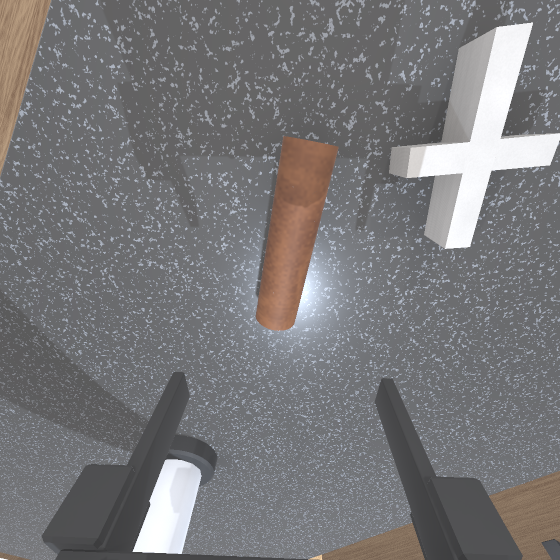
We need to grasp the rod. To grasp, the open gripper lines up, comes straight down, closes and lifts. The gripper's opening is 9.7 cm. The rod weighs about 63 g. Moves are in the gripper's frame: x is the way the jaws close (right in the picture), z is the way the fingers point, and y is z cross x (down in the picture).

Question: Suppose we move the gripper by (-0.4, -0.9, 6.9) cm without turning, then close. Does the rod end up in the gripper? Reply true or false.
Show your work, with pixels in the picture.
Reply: Open fingertips: (212, 297) and (344, 300)
Their height above the table: 2.6 cm
Way in: clear.
The fingers overlap it by 0.6 cm from their tips.
They meet a corner or a slope.
That's too steep for friction to hold.
Answer: false

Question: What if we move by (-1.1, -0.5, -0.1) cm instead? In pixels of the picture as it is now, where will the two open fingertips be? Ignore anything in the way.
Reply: (164, 379) and (358, 385)

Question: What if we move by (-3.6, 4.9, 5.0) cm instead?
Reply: (174, 372) and (298, 375)

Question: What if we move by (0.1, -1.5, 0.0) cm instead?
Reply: (184, 363) and (386, 368)

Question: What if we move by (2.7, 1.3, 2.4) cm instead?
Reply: (246, 367) and (404, 372)
